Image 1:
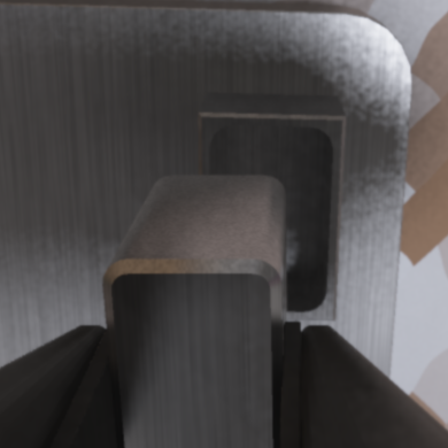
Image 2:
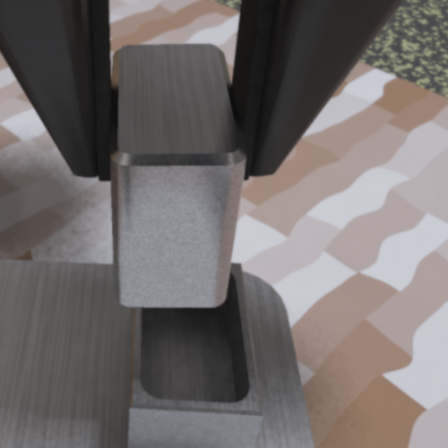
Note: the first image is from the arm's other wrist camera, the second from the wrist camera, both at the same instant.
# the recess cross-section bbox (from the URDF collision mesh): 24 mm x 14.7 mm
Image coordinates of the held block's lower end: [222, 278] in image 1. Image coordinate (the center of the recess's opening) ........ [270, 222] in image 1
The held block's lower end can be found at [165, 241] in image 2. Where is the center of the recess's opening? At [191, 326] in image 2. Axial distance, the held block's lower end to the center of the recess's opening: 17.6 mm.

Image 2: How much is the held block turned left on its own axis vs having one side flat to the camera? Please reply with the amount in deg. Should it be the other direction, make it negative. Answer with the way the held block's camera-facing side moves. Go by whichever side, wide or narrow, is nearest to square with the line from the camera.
-5
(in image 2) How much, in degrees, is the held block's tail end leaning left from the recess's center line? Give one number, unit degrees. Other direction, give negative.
1
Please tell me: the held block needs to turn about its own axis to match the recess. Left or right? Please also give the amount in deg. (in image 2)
left, 2°
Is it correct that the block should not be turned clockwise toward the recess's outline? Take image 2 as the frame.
No
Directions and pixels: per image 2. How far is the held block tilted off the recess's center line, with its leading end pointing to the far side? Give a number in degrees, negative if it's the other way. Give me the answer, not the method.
1
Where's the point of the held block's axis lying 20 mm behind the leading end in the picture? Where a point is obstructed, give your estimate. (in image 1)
[200, 381]
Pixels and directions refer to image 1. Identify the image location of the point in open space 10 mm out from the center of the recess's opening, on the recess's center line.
[269, 252]
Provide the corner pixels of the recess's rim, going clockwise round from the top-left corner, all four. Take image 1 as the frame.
[209, 124], [334, 127], [325, 312], [210, 310]
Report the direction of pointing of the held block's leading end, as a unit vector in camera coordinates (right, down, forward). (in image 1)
[0.00, -0.35, 0.94]
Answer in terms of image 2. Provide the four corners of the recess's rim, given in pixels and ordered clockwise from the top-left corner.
[142, 263], [234, 267], [252, 404], [140, 397]
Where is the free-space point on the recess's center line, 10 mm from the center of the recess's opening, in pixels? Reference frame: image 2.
[197, 281]
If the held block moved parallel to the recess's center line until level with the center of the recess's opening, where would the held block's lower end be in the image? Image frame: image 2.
[158, 325]
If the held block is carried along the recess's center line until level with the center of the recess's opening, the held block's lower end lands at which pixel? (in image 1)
[231, 222]
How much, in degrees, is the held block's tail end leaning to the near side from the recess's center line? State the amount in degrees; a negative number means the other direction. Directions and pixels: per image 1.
-1
